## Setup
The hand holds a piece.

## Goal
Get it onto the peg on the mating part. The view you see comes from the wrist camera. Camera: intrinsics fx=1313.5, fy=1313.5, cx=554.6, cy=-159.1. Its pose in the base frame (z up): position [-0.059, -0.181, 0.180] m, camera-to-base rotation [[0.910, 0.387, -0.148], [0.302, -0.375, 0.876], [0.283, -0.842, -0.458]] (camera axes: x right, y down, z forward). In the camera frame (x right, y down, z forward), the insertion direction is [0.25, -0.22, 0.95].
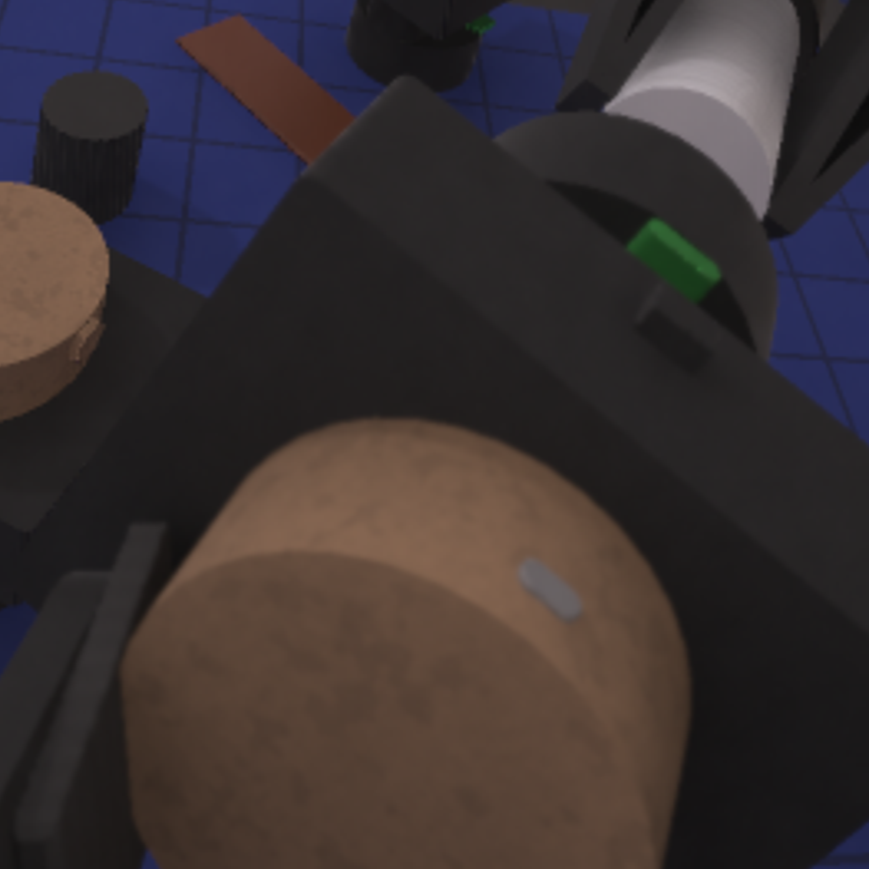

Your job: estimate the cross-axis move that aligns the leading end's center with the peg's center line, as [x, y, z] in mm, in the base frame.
[3.0, 0.0, -0.1]

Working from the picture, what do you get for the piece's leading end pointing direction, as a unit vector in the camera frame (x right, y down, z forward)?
[0.26, -0.21, 0.94]

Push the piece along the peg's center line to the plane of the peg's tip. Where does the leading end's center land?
x=647, y=161

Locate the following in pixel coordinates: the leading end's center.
x=603, y=272

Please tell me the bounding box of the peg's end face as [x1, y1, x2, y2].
[584, 87, 771, 260]

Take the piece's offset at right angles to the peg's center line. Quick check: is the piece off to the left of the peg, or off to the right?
It's off to the left.

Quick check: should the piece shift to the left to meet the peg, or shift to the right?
It should shift to the right.

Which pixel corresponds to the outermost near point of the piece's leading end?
x=657, y=124

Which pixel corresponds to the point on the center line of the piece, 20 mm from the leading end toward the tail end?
x=536, y=424

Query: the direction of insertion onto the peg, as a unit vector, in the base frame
[0.00, 0.98, -0.18]

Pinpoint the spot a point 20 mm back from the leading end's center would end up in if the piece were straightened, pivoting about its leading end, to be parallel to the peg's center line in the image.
x=541, y=427

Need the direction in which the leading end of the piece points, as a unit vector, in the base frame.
[0.02, 0.98, -0.18]

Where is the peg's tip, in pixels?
x=676, y=175
